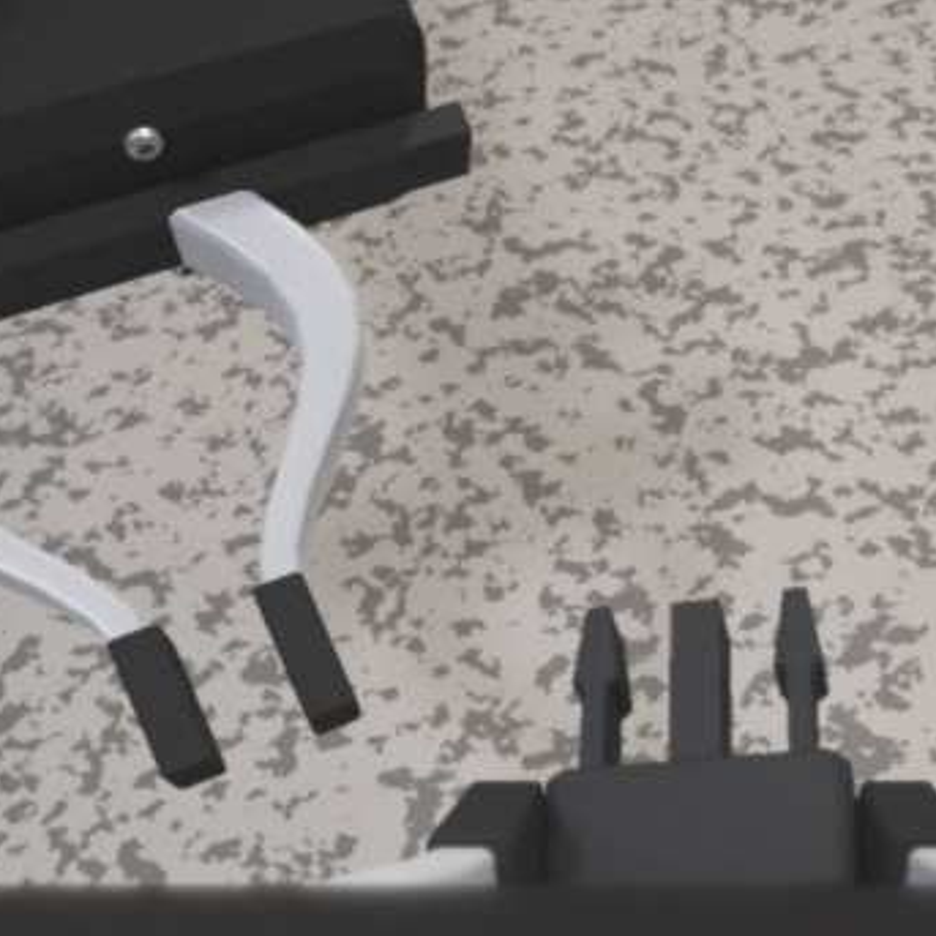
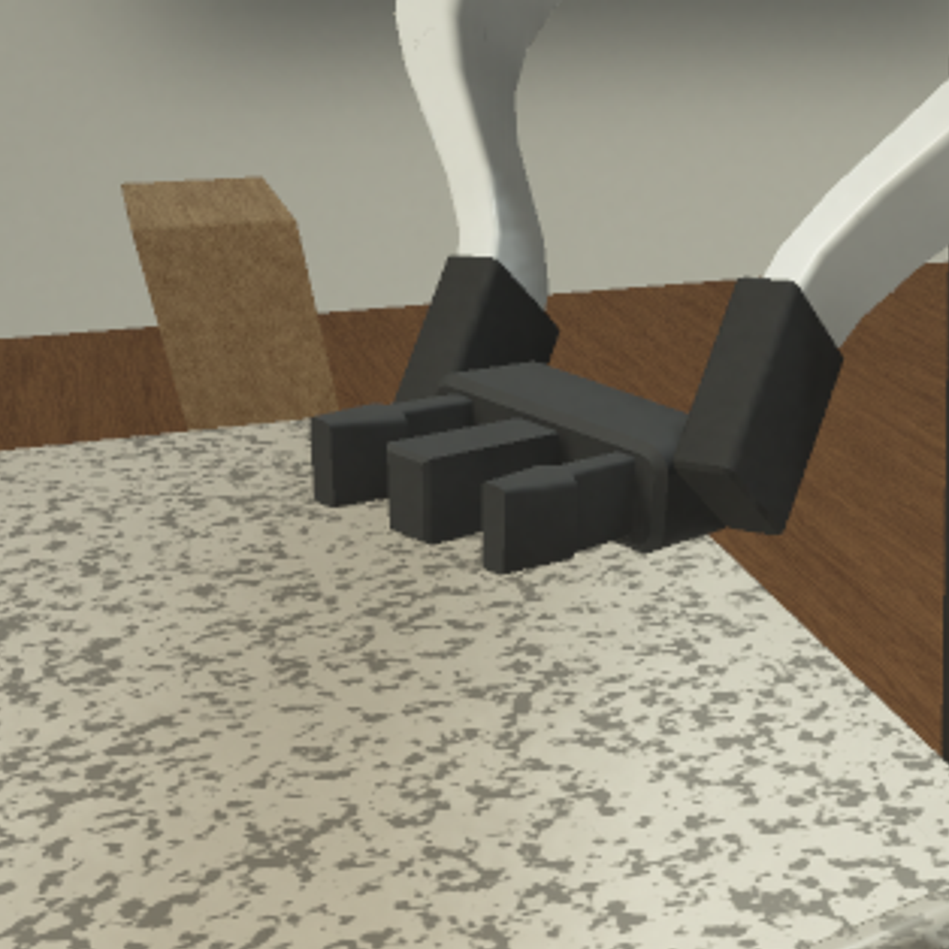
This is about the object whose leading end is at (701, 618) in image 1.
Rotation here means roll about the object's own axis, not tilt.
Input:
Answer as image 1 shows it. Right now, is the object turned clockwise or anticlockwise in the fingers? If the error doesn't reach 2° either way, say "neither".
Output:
Anticlockwise
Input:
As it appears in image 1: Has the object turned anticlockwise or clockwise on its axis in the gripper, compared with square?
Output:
Anticlockwise
